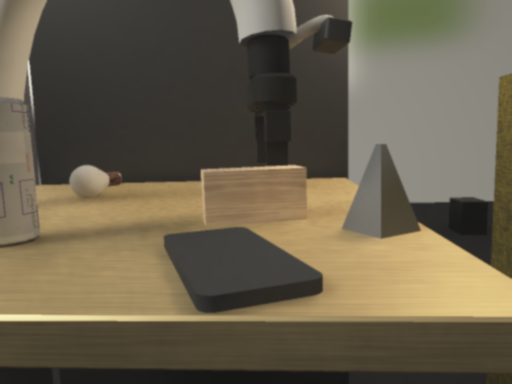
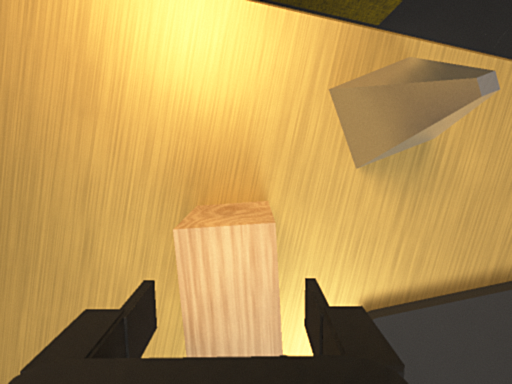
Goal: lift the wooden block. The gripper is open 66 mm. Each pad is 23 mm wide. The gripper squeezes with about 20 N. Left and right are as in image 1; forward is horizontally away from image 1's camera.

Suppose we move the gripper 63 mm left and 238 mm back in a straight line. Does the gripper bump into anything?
No
